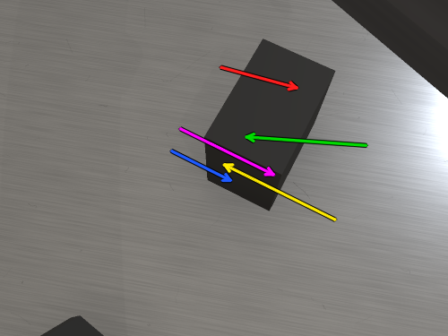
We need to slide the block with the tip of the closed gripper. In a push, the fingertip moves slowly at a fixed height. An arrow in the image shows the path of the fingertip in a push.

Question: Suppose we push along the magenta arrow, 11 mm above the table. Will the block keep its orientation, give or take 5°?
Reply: No
